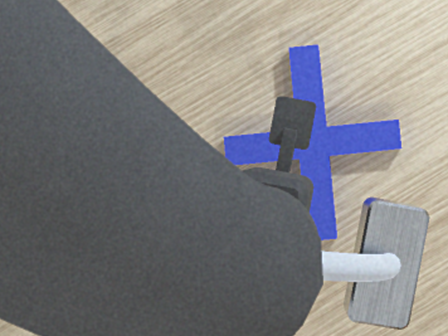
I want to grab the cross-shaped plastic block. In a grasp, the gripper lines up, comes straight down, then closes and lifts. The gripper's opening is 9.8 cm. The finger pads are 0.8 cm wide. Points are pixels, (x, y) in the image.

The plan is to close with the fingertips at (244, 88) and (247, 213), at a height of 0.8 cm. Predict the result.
It's held firmly, and lifts cleanly.
